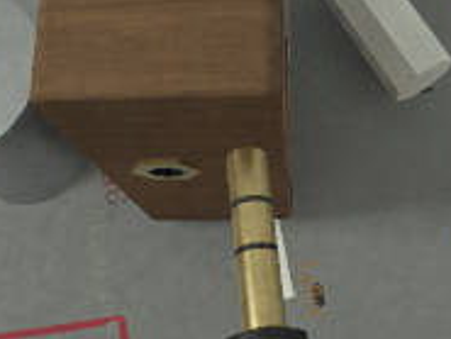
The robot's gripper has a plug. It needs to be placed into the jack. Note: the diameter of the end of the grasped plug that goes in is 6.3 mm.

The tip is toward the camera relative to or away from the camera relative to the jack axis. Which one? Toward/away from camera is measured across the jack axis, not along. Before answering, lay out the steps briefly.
Tip at (246, 151), jack at (166, 172)
Gap along the axis ≈ 2.7 mm
Pushed straight in, it lands at (246, 135)
Its miss has a component of 38.2 px toward the camera
Scale that way ≈ 1.5 px/mm
Offset = 38.2 / 1.5 = 25.5 mm
Final answer: Toward

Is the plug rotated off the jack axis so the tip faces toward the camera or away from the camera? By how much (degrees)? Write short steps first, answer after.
If it were straight, the plug would be seen about 75° from end-on
It's seen about 62° from end-on
Its back end leans 75 - 62 = 13° toward the camera, so its tip points away from the camera
Final answer: 13° away

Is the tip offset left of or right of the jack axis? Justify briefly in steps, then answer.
Tip at (246, 151), jack at (166, 172)
Gap along the axis ≈ 2.7 mm
Pushed straight in, it lands at (246, 135)
Its miss has a component of 78.6 px right
Scale that way ≈ 5.73 px/mm
Offset = 78.6 / 5.73 = 13.7 mm
Final answer: Right

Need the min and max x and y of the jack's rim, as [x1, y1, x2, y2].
[149, 167, 183, 176]

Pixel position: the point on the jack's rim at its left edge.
(149, 171)

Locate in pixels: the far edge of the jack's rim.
(166, 176)

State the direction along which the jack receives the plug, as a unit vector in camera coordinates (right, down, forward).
[-0.01, -0.95, 0.31]

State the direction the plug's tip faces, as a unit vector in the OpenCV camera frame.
[-0.11, -0.86, 0.50]

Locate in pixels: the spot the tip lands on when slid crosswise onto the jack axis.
(165, 186)

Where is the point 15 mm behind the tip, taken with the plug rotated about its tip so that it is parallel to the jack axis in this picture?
(246, 246)
